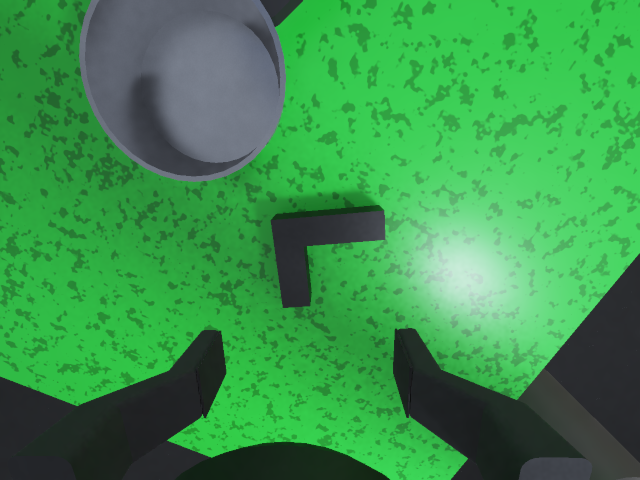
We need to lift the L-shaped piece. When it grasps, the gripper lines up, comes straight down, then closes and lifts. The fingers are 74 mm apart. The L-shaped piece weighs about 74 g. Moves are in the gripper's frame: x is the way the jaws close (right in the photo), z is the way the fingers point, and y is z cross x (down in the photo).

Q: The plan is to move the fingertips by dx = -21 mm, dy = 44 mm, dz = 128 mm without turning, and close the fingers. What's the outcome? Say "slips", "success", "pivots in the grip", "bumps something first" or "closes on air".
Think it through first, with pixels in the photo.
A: Open fingertips: (253, 304) and (337, 303)
Their height above the table: 10 mm
Way in: clear.
The fingers overlap it by 16 mm from their tips.
Width at the pads: 22 mm
Once gripped, the pads press on it head-on.
Weight: about 74 g
Center of mass: (315, 243), 52 mm horizontally from the middle of where it's gripped
The pads can hold that.
Answer: success
